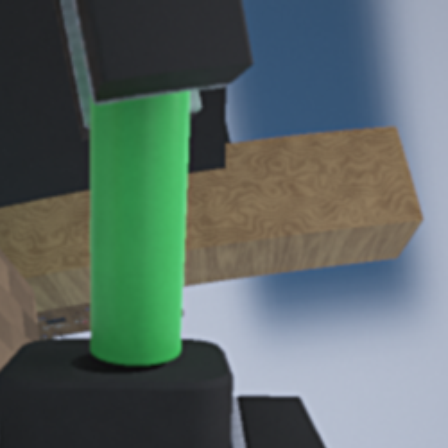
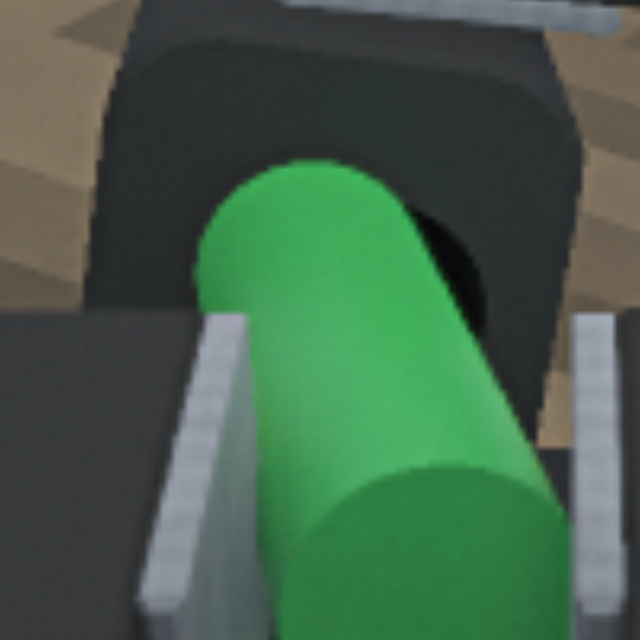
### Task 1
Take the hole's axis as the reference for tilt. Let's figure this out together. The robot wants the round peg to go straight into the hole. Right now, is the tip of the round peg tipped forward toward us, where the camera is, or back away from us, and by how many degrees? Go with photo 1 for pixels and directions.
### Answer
Back away from us, 6.8 degrees.

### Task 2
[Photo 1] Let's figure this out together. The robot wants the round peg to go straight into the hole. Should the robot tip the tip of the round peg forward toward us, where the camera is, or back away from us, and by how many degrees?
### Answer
Forward toward us, 6.8 degrees.

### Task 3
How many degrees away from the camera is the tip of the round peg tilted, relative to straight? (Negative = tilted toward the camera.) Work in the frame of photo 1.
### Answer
6.8°

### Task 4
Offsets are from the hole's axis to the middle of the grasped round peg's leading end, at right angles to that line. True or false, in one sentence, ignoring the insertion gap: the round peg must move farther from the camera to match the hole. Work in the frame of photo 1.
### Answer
False, it must not move farther from the camera.

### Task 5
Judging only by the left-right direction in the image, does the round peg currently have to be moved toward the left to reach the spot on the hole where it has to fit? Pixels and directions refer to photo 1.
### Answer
Yes

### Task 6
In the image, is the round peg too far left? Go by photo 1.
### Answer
No
